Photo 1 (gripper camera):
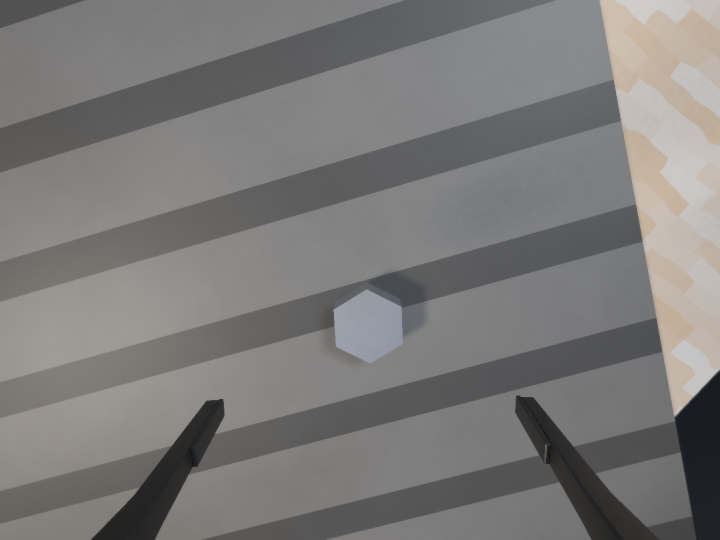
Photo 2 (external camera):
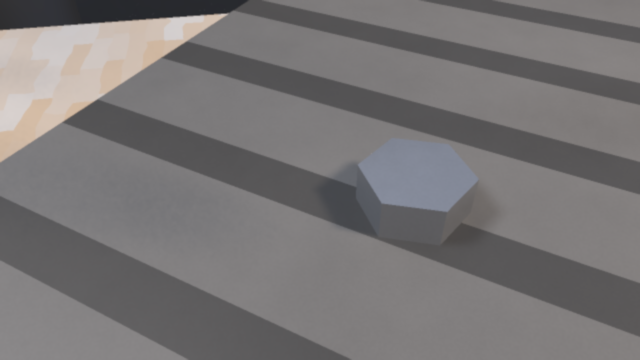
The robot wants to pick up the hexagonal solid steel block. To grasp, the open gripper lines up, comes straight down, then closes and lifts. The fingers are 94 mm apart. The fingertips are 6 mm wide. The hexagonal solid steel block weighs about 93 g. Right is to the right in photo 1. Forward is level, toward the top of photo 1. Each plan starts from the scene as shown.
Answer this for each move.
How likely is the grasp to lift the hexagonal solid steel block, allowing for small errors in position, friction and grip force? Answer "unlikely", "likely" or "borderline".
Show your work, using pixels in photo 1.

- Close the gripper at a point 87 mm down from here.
Open fingertips: [270, 322] and [465, 320]
Their height above the table: 6 mm
Way in: clear.
The fingers overlap it by 8 mm from their tips.
Width at the pads: 31 mm
Once gripped, the pads press on it head-on.
Weight: about 93 g
Center of mass: [368, 322], 0 mm horizontally from the middle of where it's gripped
The pads can hold that.
Answer: likely

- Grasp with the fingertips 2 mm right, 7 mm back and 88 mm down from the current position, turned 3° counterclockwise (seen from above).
Open fingertips: [275, 342] and [468, 328]
Their height above the table: 5 mm
Way in: clear.
The fingers overlap it by 9 mm from their tips.
Width at the pads: 30 mm
Once gripped, the pads press on it head-on.
Weight: about 93 g
Center of mass: [368, 322], 8 mm horizontally from the middle of where it's gripped
The pads can hold that.
Answer: likely
